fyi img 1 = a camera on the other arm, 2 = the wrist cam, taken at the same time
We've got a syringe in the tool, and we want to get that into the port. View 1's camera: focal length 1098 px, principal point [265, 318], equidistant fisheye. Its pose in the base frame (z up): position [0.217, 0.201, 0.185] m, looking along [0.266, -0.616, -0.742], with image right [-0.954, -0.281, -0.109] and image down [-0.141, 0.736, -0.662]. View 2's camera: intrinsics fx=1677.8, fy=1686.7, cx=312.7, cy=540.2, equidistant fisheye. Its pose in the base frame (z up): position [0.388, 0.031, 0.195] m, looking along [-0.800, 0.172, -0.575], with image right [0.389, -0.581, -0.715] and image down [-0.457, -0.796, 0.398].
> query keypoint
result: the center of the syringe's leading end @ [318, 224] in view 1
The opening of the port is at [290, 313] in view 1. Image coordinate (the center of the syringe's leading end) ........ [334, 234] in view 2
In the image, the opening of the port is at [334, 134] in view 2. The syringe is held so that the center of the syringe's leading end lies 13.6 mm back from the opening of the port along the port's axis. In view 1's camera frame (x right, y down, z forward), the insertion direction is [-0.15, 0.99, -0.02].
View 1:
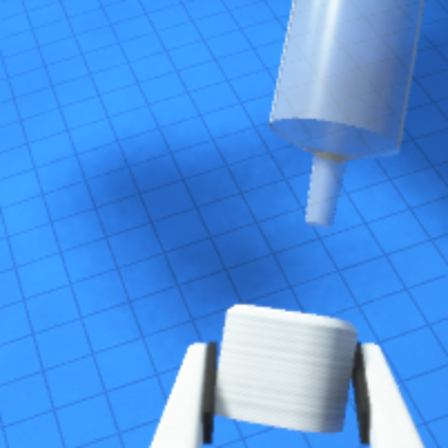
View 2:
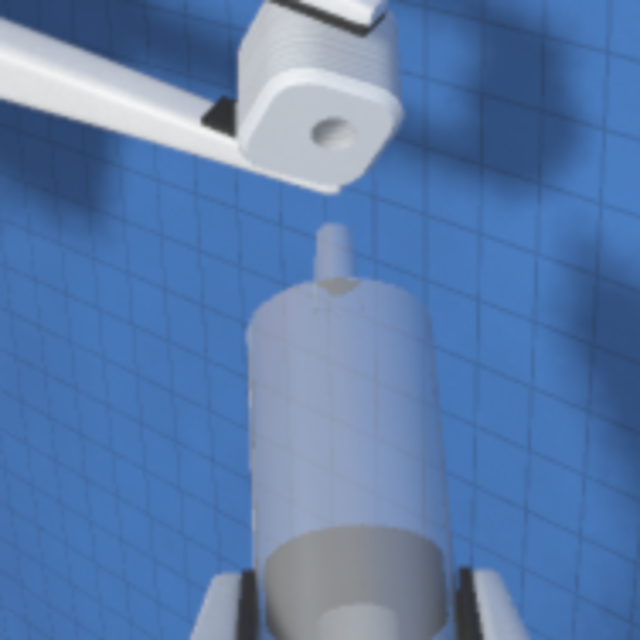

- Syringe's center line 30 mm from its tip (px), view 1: [353, 34]
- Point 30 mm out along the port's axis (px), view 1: [320, 115]
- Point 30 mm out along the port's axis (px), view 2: [338, 341]
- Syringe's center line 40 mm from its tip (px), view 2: [353, 552]
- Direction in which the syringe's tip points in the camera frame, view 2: [-0.04, -0.89, 0.46]
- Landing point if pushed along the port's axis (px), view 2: [332, 146]
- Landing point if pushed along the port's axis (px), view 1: [304, 315]
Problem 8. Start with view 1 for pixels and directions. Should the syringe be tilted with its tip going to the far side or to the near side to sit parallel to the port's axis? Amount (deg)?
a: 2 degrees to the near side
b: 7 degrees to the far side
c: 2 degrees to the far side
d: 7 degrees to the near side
c
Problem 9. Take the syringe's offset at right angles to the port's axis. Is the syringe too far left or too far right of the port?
right
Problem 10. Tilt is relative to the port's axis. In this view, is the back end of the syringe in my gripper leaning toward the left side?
No
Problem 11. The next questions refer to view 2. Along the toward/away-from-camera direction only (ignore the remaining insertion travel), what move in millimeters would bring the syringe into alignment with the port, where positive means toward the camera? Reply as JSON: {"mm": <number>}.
{"mm": 2.1}
